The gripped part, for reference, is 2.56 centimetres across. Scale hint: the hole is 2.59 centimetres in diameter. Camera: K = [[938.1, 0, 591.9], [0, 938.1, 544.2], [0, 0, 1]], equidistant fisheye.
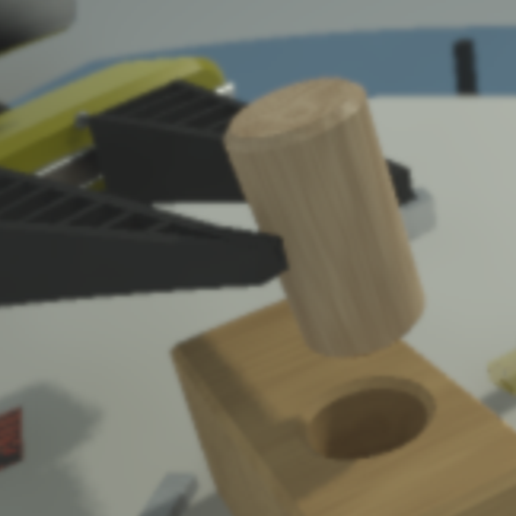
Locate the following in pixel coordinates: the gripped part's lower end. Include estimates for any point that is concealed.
[366, 322]
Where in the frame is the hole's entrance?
[365, 415]
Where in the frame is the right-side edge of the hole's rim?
[425, 402]
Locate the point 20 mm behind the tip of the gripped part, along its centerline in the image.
[336, 239]
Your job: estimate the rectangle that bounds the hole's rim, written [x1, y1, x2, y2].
[304, 381, 425, 453]
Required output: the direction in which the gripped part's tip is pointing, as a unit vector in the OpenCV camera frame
[0.13, 0.62, 0.77]
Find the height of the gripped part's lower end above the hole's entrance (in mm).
20
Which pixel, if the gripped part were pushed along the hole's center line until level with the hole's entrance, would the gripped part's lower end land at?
[381, 403]
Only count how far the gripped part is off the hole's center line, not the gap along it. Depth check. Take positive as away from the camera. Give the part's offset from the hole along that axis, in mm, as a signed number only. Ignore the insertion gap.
+3
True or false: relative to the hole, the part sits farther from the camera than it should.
True
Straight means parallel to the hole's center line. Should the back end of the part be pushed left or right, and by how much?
Right, 8°
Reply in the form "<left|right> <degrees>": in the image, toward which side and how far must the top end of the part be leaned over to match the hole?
right 8
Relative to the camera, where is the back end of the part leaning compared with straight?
Toward the camera
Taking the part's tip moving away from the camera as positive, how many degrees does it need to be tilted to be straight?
-6°
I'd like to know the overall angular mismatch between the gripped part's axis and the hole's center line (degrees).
10
